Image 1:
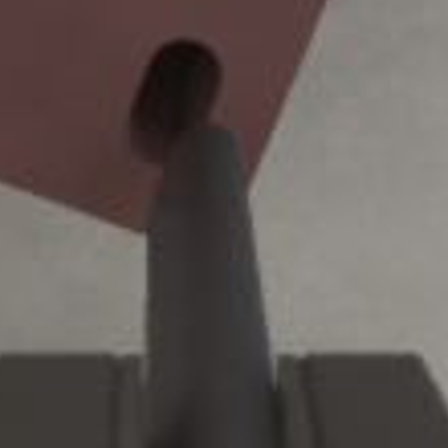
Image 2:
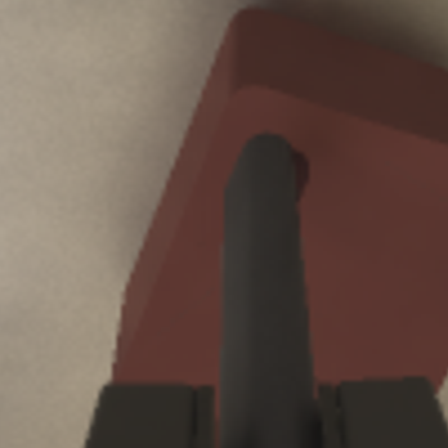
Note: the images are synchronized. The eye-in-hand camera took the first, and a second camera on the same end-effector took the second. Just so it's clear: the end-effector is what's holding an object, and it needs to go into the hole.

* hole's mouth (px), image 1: (173, 102)
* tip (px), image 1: (195, 183)
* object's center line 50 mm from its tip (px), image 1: (209, 436)
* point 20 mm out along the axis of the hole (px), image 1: (174, 169)
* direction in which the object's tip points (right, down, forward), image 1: [0.00, -0.16, 0.99]
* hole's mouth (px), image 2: (274, 189)
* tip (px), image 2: (258, 175)
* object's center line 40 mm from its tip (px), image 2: (265, 376)
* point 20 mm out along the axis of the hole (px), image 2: (279, 273)
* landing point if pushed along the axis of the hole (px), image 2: (258, 150)
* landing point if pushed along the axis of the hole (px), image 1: (193, 161)
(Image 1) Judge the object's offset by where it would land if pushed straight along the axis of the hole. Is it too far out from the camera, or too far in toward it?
Too far out from the camera, 5 mm.
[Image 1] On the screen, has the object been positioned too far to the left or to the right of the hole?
It has been positioned too far to the right.
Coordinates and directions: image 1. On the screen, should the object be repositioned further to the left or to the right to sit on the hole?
It should be repositioned further to the left.
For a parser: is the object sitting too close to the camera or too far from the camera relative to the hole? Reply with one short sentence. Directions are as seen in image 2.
It is too close to the camera.
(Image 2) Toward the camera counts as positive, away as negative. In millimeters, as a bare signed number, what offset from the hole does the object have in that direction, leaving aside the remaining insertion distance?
5
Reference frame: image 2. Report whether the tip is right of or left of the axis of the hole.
left
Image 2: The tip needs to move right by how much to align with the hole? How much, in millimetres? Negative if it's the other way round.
2
